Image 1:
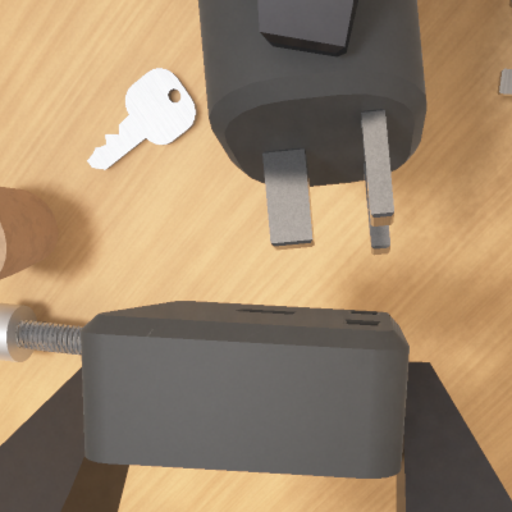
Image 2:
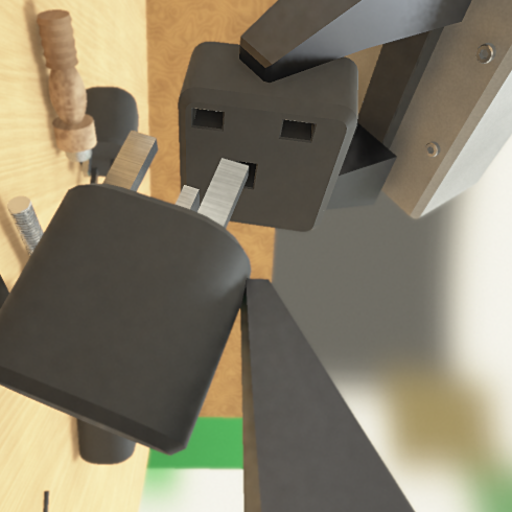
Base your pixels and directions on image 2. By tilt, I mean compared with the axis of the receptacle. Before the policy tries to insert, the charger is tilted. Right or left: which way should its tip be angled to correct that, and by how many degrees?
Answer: Left, 11 degrees
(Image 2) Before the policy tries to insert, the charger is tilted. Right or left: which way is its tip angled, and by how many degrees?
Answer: Right, 11 degrees
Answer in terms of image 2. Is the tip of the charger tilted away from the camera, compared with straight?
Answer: No
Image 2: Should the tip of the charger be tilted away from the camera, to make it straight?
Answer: Yes
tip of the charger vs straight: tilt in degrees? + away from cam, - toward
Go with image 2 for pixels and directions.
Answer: -10°
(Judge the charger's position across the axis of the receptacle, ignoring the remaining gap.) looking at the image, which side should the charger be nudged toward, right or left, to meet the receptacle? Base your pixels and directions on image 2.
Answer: right
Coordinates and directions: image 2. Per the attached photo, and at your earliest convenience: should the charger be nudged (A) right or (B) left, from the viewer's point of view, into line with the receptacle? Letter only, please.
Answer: A
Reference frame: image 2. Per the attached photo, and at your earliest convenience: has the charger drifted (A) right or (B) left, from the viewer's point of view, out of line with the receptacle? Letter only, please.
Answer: B
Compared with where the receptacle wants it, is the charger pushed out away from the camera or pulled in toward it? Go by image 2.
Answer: Pulled in
